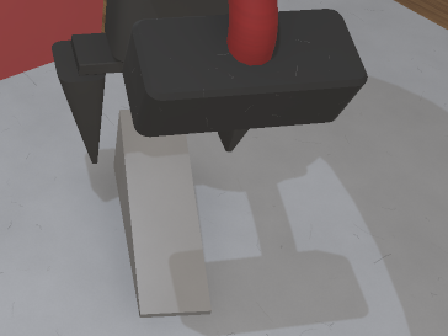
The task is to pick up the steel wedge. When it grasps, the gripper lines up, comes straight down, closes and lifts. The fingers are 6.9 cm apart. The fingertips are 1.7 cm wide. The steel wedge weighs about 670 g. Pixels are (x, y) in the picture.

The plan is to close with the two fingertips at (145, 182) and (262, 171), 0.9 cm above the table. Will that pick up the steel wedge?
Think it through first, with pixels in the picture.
Way in: a finger hits the steel wedge at (147, 136).
Answer: No.
